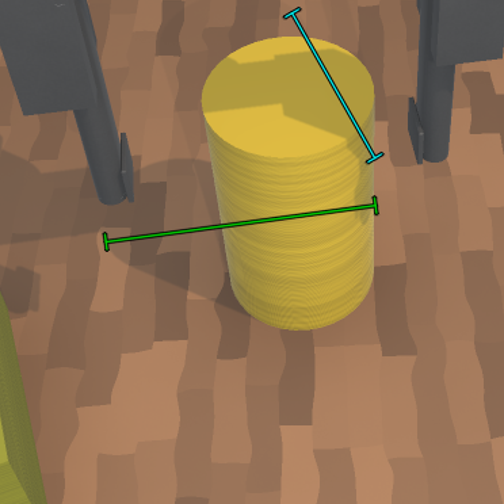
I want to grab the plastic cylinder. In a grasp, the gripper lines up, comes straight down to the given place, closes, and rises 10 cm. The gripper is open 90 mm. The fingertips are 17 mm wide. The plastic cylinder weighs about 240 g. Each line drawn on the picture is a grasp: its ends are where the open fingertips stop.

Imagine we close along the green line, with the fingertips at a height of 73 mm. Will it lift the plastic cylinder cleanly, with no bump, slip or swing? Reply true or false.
false
